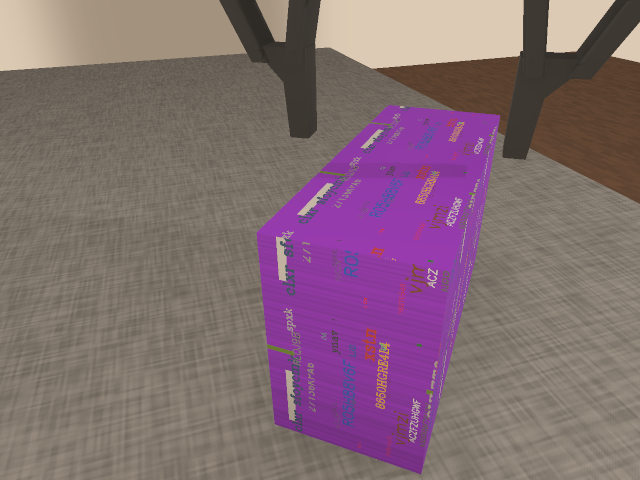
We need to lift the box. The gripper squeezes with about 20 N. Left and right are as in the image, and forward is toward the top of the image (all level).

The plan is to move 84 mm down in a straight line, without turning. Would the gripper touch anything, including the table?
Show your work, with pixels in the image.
Path of the gripper's tip: (402, 142) to (391, 300)
Height above the table: 101 mm to 17 mm
After 74 mm, the body of the gripper hits the box at (334, 158).
Answer: Yes.
